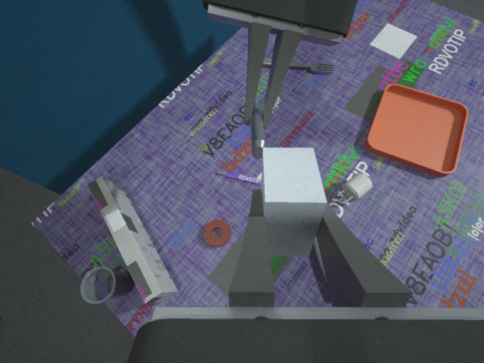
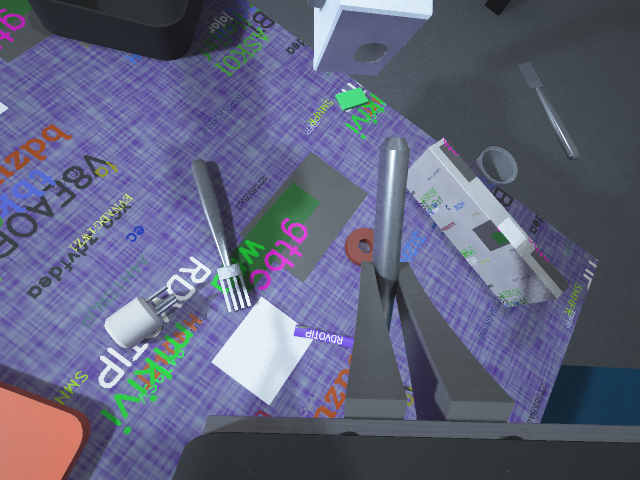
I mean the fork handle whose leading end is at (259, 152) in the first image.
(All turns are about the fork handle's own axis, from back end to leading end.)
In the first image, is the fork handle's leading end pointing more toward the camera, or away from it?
toward
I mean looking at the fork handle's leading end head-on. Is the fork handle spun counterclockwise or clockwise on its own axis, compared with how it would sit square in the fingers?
counterclockwise
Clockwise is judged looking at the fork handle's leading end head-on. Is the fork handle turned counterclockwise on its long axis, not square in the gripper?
yes
